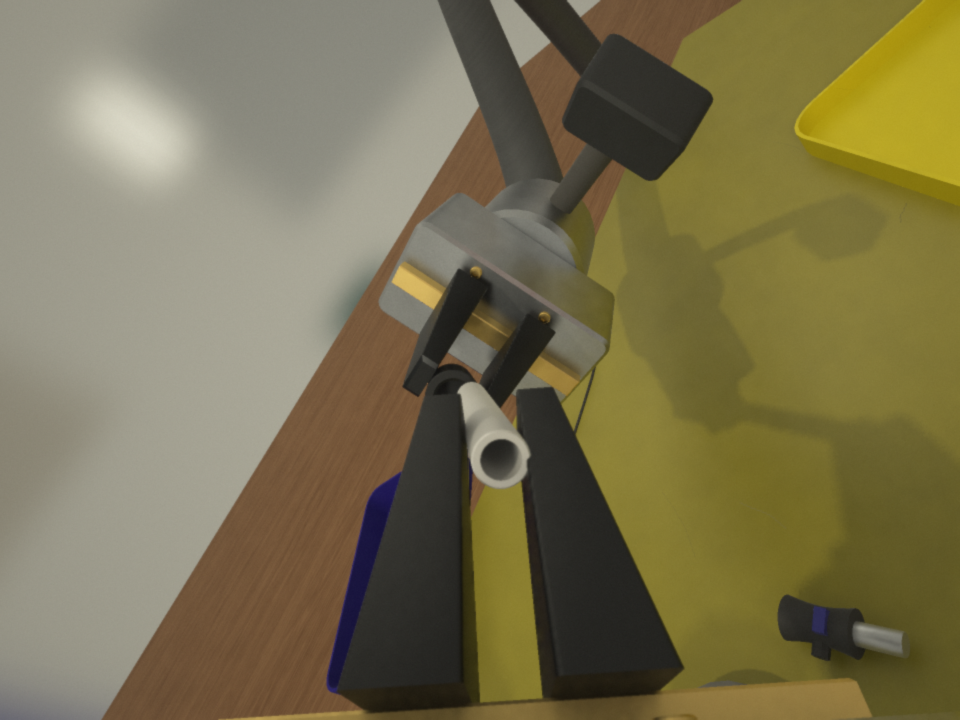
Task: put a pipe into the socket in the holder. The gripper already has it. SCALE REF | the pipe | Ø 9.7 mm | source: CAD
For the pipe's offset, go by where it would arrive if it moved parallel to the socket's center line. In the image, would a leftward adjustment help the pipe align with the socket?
Yes
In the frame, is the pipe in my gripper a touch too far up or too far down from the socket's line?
up
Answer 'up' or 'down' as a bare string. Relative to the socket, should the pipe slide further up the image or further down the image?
down
